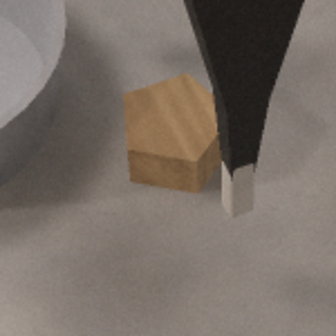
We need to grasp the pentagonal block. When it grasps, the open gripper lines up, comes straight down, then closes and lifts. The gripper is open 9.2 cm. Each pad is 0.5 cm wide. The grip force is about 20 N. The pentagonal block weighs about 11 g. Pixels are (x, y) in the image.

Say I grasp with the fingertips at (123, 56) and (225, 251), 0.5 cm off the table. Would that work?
Yes.
